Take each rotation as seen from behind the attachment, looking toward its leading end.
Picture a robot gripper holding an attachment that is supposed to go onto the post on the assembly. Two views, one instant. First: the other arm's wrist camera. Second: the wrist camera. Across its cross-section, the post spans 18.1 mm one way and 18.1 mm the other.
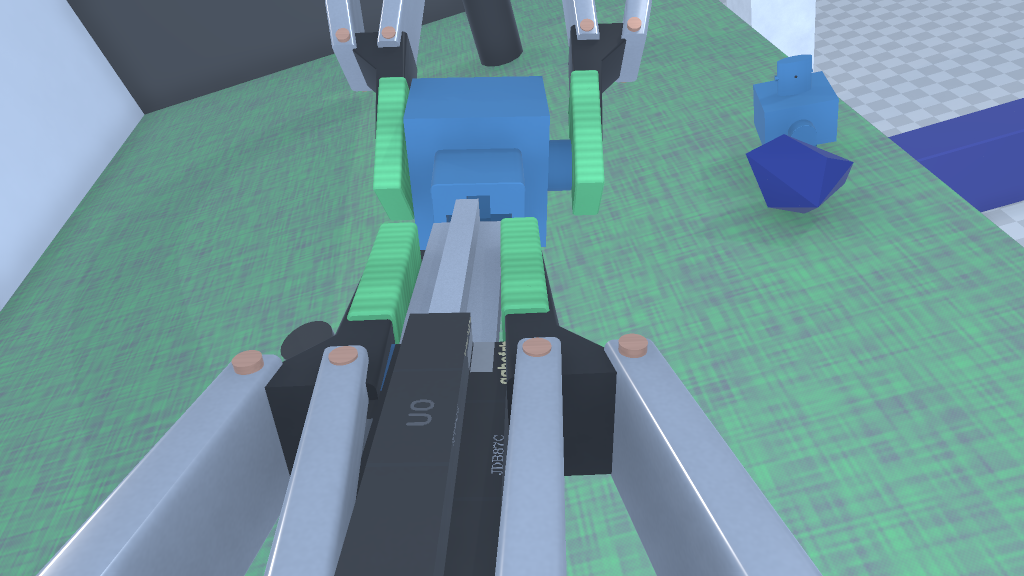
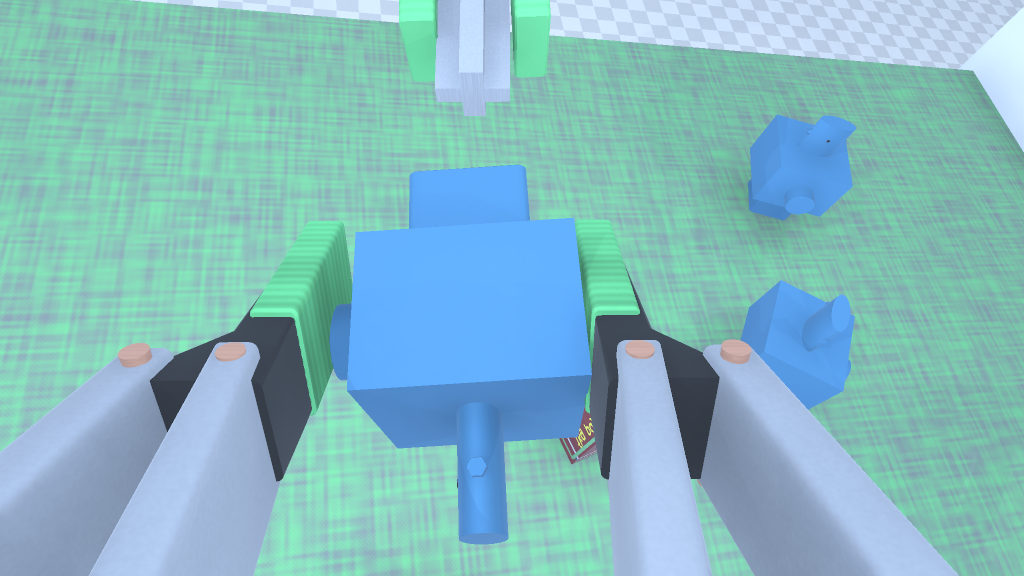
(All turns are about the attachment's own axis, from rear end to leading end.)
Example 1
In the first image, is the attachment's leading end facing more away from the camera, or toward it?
toward
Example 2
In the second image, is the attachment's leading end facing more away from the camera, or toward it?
away
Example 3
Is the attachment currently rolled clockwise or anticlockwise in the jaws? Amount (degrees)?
anticlockwise, 2°
